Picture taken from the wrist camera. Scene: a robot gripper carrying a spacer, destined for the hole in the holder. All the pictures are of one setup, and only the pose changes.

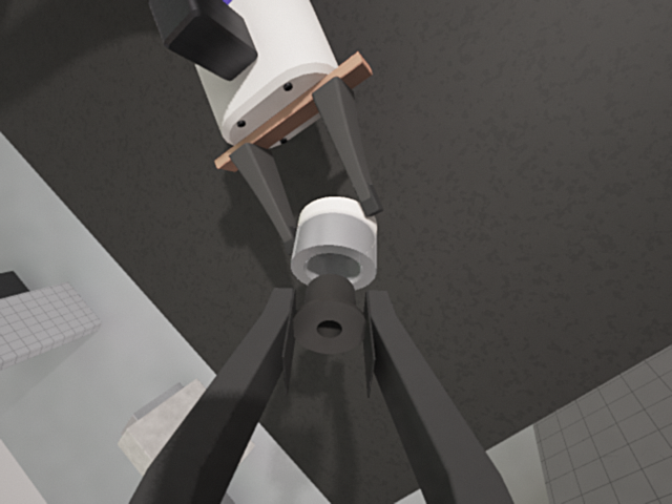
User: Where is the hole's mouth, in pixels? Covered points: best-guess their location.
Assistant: [333, 270]

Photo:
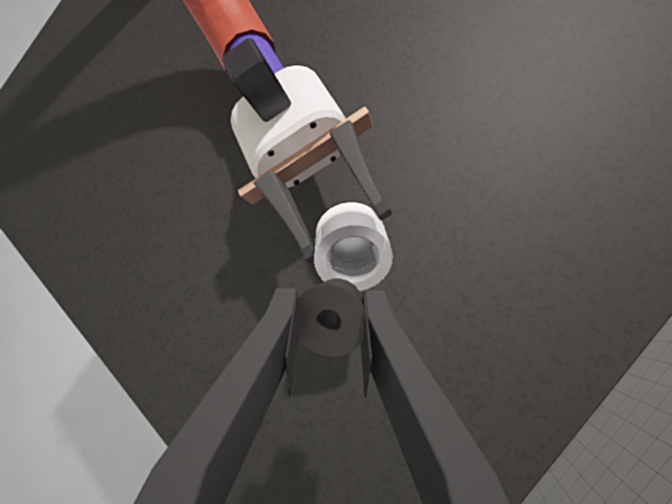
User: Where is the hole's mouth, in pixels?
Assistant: [353, 260]

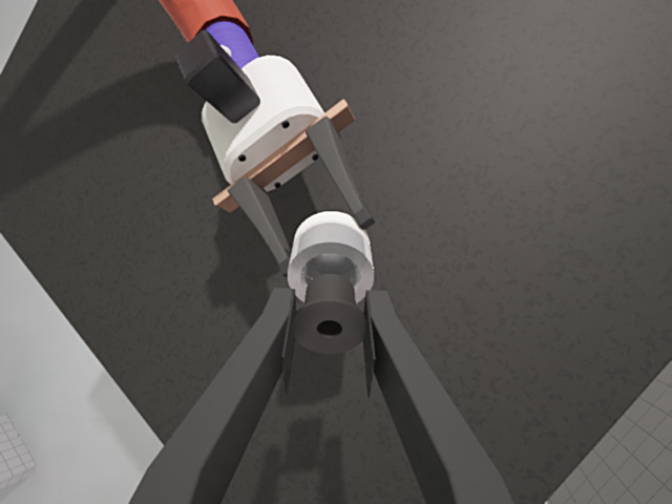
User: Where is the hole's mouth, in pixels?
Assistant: [330, 278]

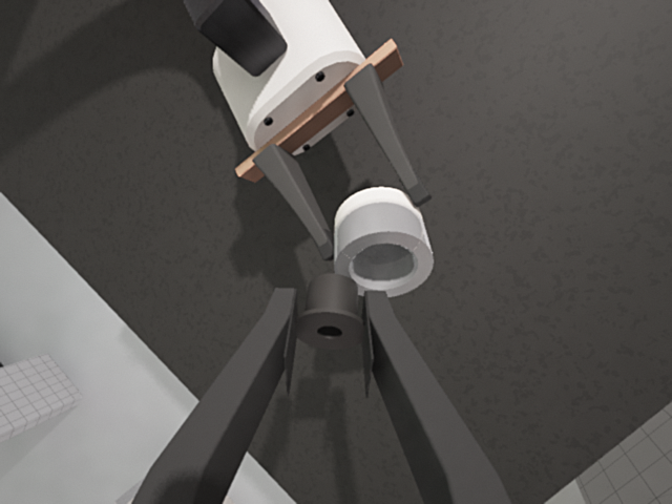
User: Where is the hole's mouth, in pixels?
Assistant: [383, 268]

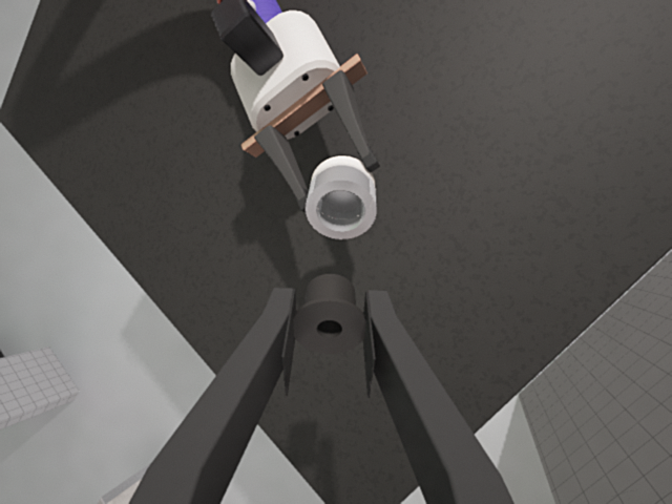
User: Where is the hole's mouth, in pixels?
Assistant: [340, 211]

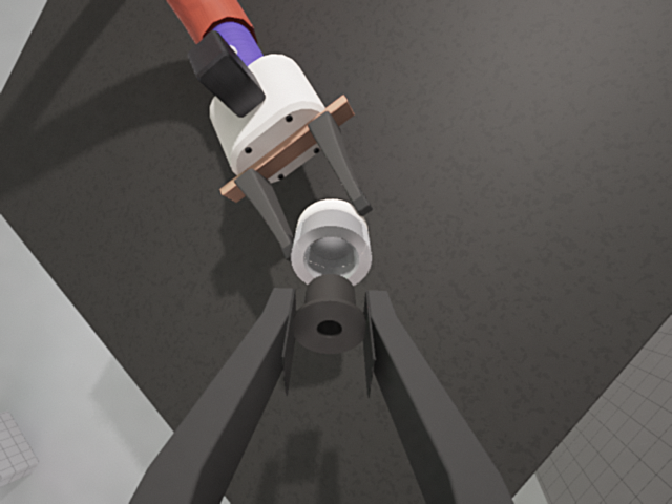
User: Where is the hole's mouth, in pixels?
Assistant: [331, 260]

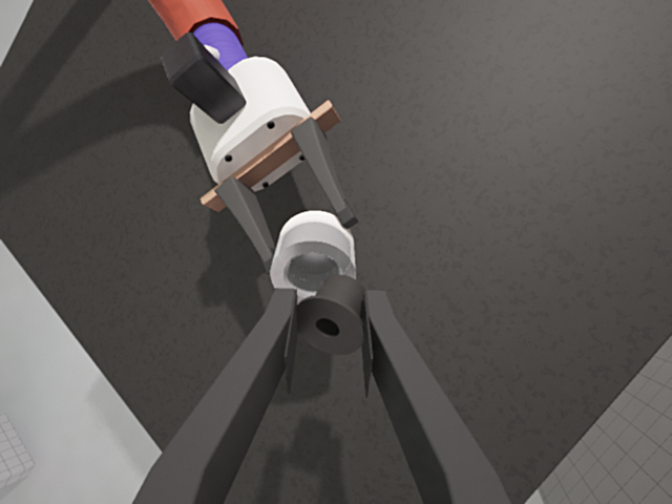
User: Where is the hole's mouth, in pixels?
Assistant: [313, 276]

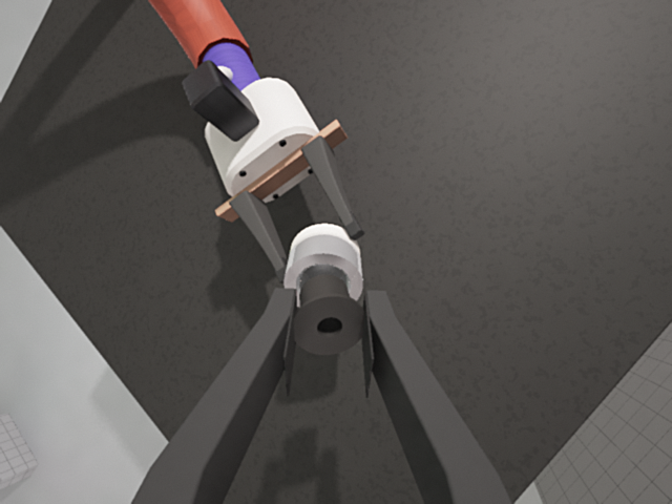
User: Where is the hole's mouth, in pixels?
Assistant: [323, 285]
